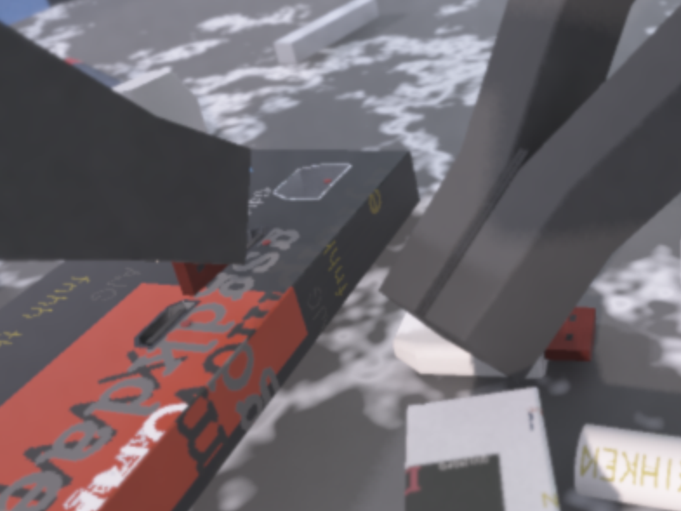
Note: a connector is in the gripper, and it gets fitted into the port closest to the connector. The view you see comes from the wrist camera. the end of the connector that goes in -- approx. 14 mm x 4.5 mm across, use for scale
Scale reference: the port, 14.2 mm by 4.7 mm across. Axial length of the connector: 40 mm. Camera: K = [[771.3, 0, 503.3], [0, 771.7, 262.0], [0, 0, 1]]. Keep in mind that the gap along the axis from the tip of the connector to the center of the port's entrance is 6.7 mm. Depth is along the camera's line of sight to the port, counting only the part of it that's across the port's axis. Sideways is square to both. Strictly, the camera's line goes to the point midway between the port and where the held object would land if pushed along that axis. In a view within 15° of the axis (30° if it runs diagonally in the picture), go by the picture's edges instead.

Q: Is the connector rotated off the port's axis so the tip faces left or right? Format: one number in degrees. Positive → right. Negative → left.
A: -2
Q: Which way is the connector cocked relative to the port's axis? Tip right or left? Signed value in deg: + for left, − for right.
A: 2
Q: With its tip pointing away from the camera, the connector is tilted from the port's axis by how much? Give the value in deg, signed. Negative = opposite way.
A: -2
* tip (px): (205, 278)
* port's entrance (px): (164, 322)
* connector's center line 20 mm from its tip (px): (175, 185)
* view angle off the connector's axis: 65 degrees
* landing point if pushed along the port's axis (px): (216, 305)
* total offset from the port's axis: 10.3 mm
